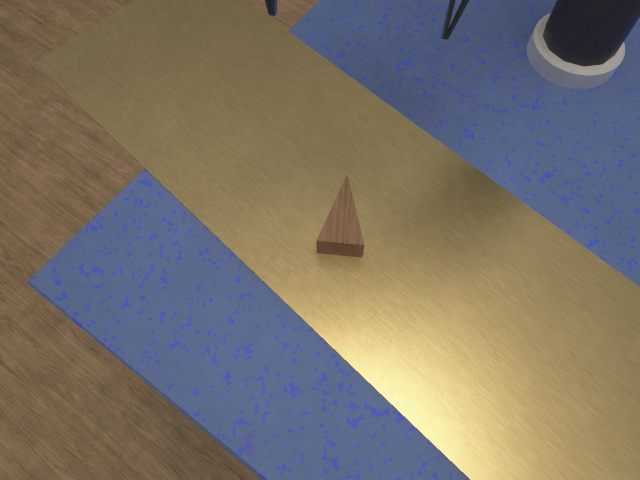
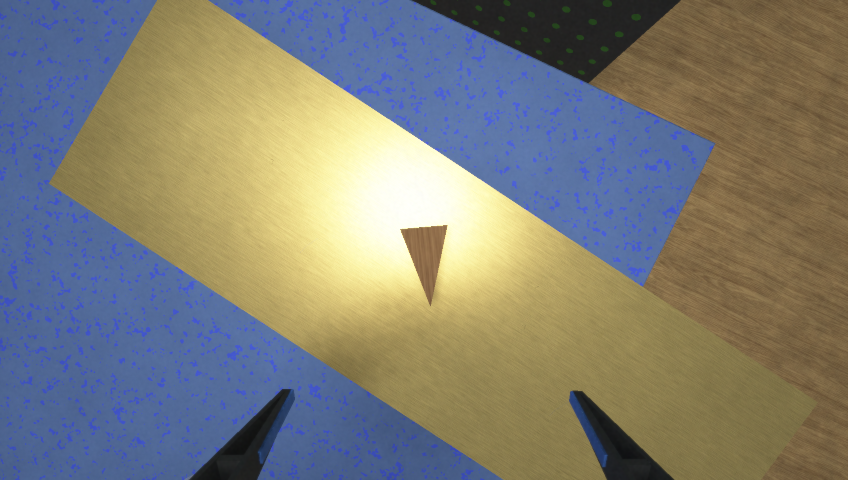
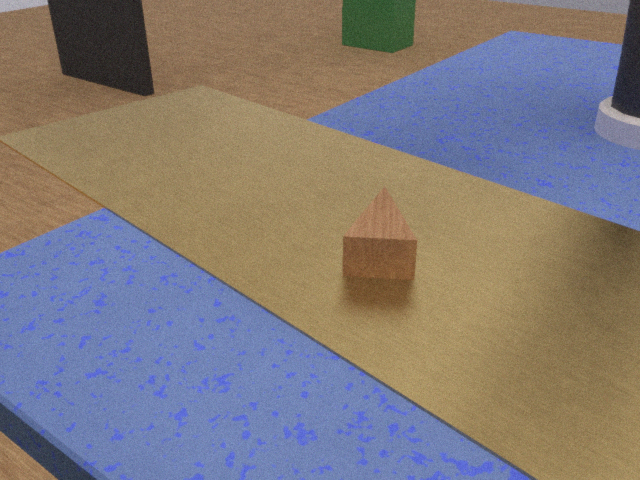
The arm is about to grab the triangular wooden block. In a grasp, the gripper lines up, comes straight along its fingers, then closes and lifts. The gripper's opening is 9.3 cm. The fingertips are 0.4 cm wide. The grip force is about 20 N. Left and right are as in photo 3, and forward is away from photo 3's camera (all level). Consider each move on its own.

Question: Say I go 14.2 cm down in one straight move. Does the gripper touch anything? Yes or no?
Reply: No

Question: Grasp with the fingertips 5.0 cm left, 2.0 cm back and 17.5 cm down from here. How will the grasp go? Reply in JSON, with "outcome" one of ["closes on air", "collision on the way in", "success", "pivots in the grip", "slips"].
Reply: {"outcome": "collision on the way in"}

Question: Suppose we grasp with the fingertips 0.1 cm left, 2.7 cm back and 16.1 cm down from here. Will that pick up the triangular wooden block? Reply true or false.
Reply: false

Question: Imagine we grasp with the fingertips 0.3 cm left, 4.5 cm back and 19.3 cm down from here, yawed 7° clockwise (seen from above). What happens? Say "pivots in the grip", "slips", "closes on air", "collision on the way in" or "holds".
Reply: collision on the way in
